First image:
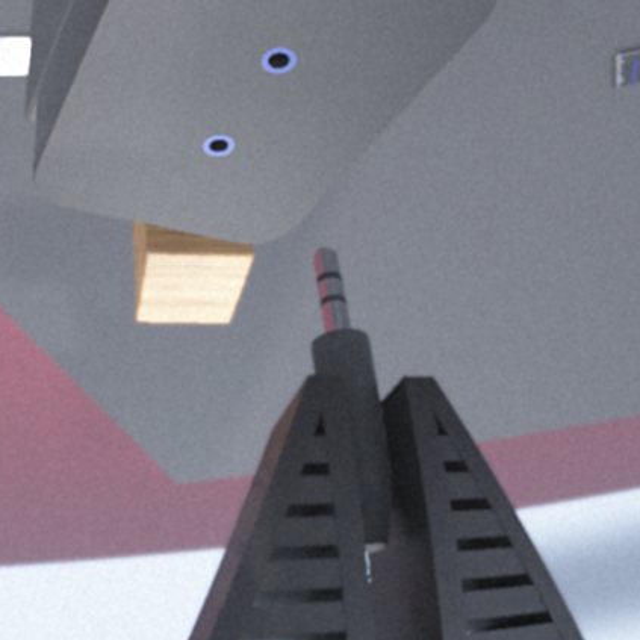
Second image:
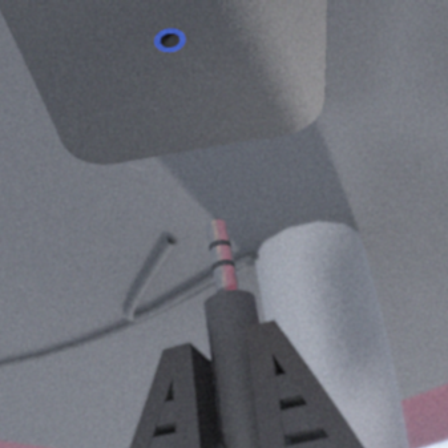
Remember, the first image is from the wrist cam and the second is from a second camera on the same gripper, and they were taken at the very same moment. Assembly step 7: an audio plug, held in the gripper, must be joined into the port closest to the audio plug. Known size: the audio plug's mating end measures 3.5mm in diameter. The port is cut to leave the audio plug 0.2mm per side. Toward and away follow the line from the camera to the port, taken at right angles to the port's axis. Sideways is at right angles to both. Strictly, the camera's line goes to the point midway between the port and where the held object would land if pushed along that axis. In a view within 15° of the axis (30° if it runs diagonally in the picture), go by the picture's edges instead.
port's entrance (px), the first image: [278, 60]
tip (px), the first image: [324, 252]
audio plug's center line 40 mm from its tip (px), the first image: [366, 541]
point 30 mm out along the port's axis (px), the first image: [309, 194]
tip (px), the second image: [215, 223]
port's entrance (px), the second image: [169, 40]
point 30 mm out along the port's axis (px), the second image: [197, 157]
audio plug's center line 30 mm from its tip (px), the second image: [244, 405]
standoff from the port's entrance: 42 mm
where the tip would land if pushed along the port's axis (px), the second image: [176, 46]
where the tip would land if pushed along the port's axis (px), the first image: [279, 51]
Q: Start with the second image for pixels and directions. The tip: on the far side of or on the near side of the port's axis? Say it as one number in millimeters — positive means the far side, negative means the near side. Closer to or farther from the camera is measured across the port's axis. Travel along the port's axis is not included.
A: 2
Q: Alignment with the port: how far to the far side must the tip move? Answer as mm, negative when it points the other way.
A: -2
